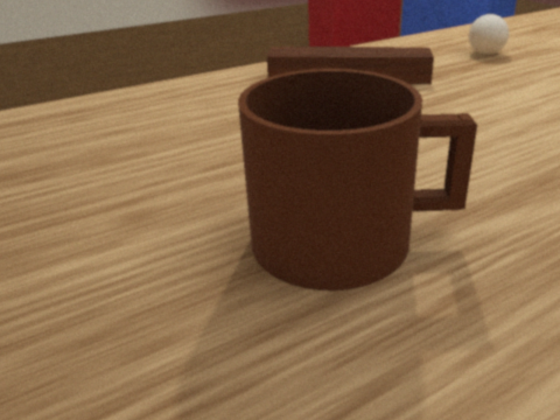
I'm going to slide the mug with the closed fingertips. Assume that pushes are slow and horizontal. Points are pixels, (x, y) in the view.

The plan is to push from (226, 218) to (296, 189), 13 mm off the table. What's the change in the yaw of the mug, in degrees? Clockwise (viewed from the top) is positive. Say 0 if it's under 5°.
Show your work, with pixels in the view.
In the view, it goes mostly right.
The center of mass is at (341, 184). Projected to the push's height, it's at (340, 217).
The push's line passes above the center of mass.
Pushing right, above the center of mass, turns it clockwise.
Answer: 32
